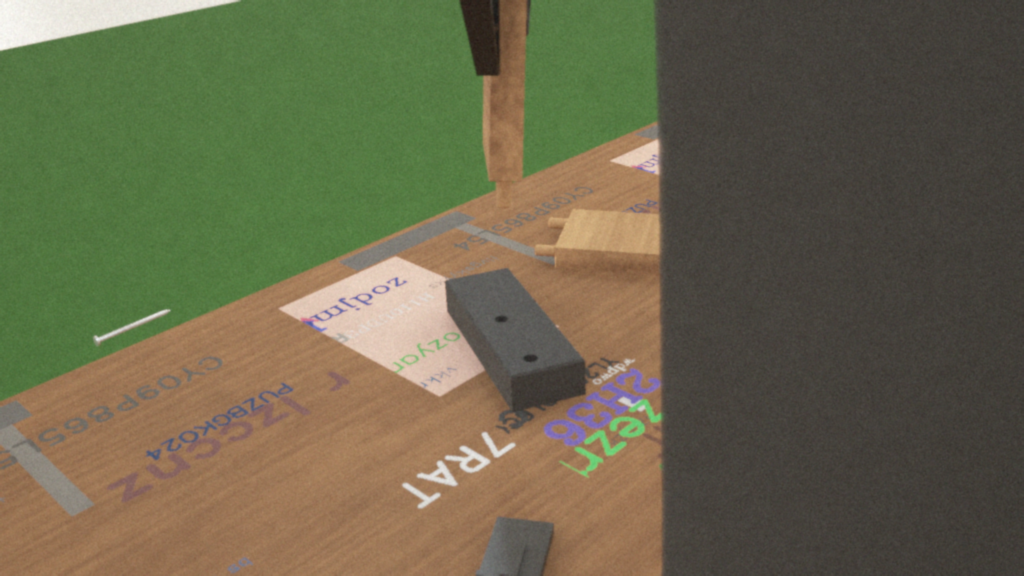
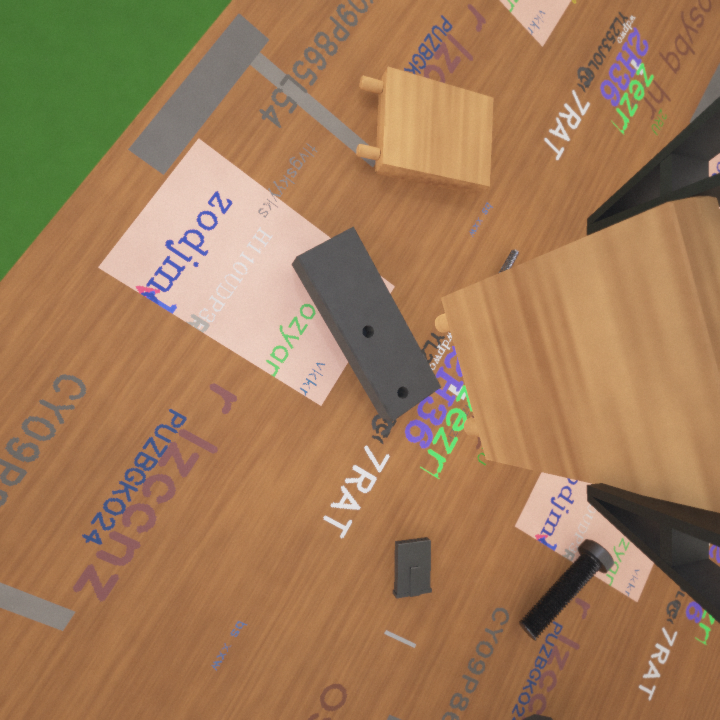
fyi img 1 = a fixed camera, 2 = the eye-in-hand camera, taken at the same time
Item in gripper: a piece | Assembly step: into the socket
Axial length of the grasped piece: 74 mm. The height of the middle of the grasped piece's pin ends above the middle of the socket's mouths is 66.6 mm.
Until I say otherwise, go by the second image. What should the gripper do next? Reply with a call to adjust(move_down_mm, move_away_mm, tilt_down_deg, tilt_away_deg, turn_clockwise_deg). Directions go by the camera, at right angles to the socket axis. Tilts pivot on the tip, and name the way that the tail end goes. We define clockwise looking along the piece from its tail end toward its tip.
adjust(-4.1, 2.0, 5, -3, -16)
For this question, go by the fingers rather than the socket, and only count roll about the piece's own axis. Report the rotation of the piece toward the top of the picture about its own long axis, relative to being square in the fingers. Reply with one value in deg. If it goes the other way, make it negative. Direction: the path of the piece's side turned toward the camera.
-15
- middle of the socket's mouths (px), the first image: (515, 337)
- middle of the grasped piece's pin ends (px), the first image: (500, 191)
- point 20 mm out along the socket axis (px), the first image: (513, 295)
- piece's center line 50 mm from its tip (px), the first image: (503, 57)
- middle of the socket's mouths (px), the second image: (385, 362)
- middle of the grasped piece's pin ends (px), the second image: (455, 375)
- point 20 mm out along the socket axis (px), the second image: (402, 362)
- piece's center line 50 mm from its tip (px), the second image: (593, 363)
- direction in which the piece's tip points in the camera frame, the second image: [-0.35, 0.08, 0.93]
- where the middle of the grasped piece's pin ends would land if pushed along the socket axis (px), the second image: (381, 370)
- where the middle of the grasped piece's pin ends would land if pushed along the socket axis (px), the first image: (508, 342)
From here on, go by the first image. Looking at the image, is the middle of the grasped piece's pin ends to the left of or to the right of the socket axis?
left
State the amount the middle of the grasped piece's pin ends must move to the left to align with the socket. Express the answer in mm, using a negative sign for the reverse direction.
-3
